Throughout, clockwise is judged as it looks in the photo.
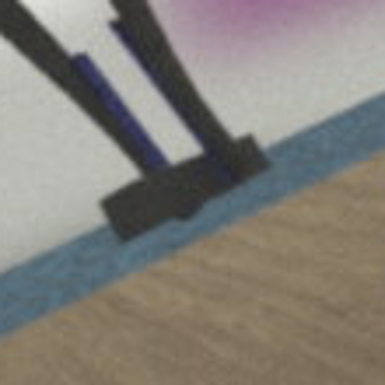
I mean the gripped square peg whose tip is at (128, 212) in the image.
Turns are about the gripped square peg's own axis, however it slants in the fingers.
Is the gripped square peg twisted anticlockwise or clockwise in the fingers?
clockwise
